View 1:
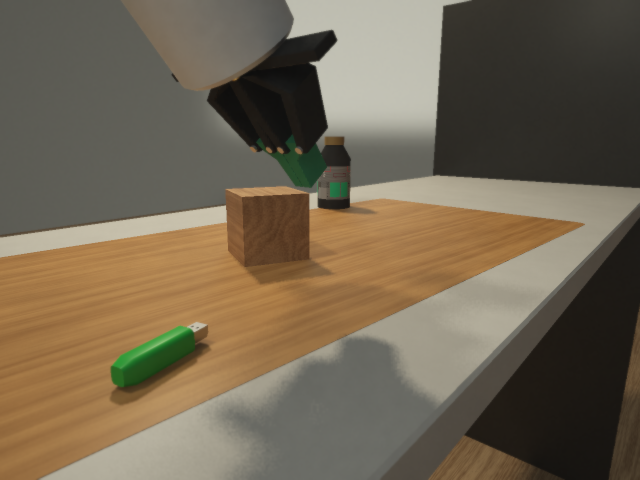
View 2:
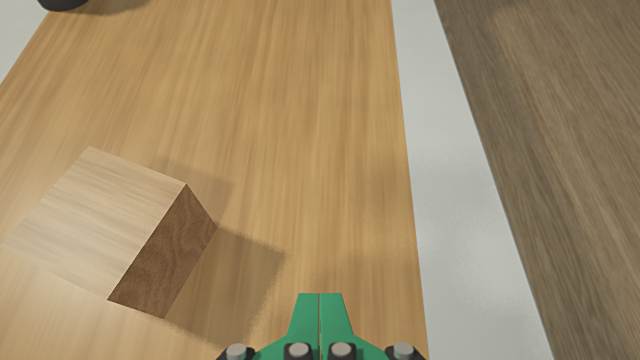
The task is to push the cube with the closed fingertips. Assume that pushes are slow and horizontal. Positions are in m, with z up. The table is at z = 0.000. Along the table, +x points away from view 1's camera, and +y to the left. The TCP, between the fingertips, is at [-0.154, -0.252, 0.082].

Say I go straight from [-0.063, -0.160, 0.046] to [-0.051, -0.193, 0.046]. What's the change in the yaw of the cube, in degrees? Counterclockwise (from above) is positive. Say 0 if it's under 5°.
0
